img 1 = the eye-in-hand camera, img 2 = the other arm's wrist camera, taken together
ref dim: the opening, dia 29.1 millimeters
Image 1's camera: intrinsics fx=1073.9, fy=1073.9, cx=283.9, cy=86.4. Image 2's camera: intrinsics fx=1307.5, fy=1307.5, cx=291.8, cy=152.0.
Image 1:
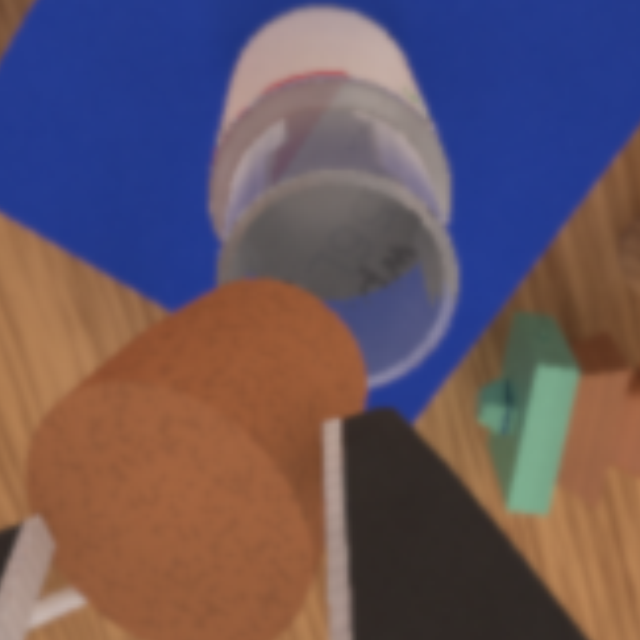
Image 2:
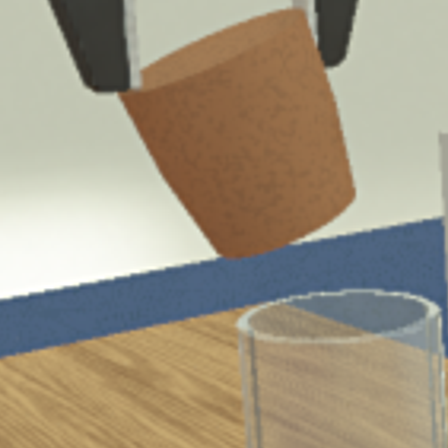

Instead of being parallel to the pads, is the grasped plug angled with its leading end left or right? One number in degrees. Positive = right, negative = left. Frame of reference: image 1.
20
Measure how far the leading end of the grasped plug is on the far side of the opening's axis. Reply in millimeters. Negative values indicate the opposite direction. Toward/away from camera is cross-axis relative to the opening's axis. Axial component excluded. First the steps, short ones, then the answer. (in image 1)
Image 1: leading end at (272, 368), opening at (337, 285)
Image 2: leading end at (285, 220), opening at (338, 314)
Let g be the gap along the axis, d the offset away from image 1's camera, and s the offset to the right in image 1
s ≈ -8.3 mm
In image 1 it looks 9.2 mm out along the axis: 0.43 g + 0.9 d + 0.06 s = 9.2
In image 2 it looks 15.0 mm out along the axis: 0.97 g - 0.23 d + 0.07 s = 15.0
Solving: g = 16.7 mm, d = 2.8 mm
So: 2.8
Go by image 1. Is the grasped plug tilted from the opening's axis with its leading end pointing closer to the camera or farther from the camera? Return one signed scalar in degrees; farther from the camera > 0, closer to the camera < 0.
-2
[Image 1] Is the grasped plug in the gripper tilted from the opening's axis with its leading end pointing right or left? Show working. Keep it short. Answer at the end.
Leading end at (272, 368)
20 mm back along its center line: (202, 466)
If it were straight, that would be at (268, 467)
The difference has a component of 67.4 px left
At about 9.71 px/mm, that's 67.4 / 9.71 = 6.9 mm
Its tail end leans asin(6.9 / 20) = 20° that way, so its leading end points right
So: Right
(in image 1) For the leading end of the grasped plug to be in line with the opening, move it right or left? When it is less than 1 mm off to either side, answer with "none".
Right
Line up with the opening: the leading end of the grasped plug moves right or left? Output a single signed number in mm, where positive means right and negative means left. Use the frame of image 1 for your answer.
8.3
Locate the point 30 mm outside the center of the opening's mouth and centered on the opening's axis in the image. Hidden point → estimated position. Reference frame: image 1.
(347, 406)
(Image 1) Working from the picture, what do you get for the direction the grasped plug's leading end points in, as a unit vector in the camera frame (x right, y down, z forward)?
[0.36, -0.28, 0.89]
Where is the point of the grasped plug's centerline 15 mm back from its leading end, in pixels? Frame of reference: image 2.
(247, 134)
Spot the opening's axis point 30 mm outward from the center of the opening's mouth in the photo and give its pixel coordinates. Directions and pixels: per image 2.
(325, 128)
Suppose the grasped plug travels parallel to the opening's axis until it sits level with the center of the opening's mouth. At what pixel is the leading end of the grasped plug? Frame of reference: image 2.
(293, 325)
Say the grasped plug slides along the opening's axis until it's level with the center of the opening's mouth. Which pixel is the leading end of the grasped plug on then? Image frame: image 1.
(275, 305)
